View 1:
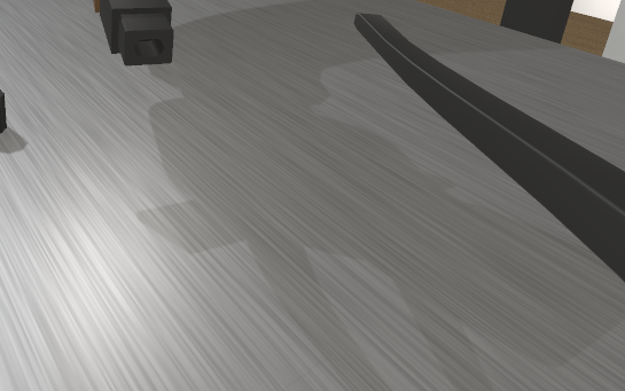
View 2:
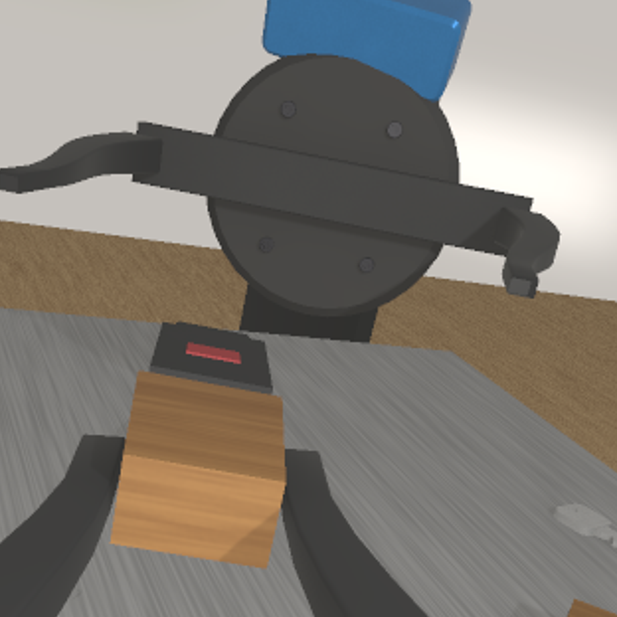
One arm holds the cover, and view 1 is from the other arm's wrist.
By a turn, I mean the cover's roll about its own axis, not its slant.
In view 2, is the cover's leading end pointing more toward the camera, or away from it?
away
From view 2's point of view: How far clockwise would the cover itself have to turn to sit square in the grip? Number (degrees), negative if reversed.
-6
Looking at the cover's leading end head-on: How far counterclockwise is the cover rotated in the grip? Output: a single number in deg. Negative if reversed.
6
